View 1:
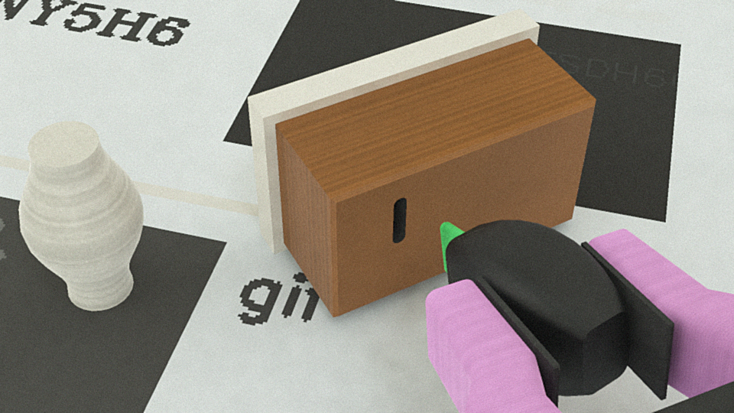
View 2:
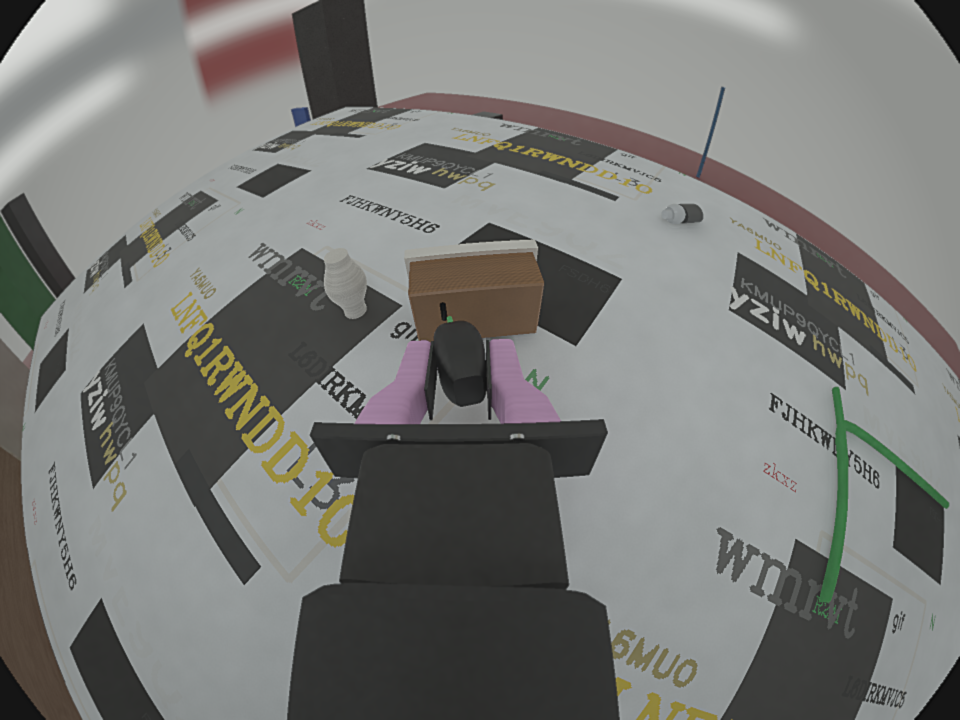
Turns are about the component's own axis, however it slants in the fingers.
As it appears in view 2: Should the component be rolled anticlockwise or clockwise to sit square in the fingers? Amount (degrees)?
Clockwise, 3 degrees
